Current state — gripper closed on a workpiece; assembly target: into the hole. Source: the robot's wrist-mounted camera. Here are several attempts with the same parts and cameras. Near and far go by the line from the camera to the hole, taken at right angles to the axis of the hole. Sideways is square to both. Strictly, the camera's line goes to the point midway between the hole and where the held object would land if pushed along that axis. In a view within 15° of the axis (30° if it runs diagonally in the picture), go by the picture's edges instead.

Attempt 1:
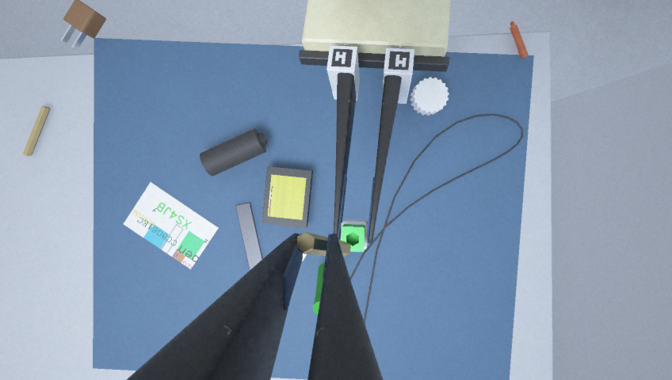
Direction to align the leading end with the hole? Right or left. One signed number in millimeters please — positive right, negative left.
+2
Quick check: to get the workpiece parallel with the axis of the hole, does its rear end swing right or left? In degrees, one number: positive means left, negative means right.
-10
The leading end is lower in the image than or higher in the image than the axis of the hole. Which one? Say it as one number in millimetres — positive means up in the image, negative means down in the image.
+1

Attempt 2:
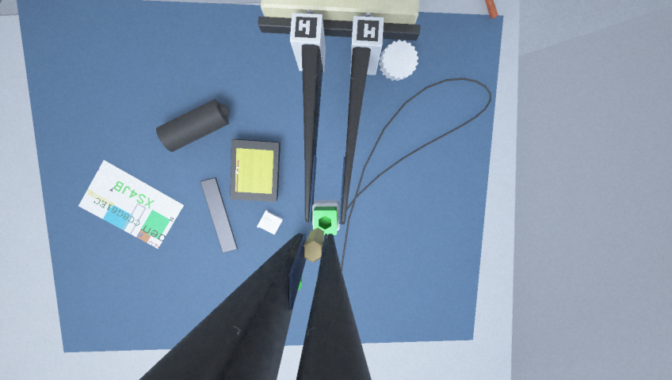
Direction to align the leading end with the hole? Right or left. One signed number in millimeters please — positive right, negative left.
+3
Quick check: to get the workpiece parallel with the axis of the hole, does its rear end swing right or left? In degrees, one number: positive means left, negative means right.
0

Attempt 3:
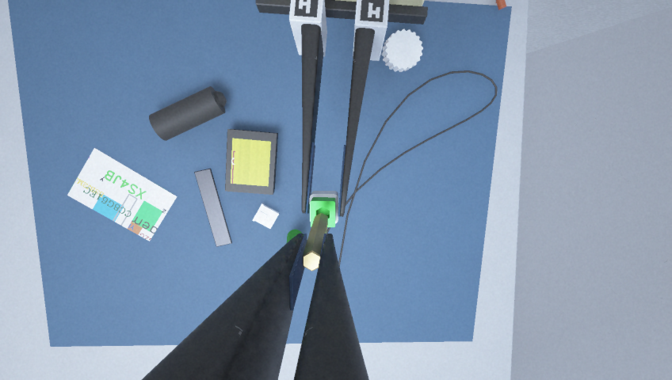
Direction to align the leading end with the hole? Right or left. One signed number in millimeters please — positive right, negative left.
0
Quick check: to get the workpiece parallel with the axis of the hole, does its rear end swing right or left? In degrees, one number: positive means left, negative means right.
0
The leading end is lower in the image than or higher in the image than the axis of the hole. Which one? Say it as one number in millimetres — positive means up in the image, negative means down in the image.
0

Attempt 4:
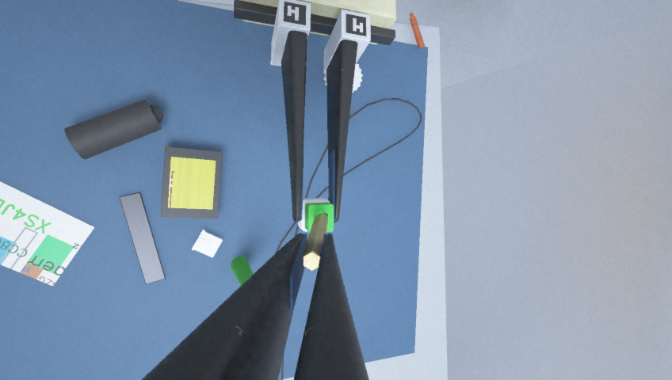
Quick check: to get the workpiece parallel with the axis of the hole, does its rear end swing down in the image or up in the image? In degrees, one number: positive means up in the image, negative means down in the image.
+15
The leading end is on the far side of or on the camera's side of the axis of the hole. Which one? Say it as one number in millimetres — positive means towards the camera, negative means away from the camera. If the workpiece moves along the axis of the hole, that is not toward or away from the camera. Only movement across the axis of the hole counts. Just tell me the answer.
+1
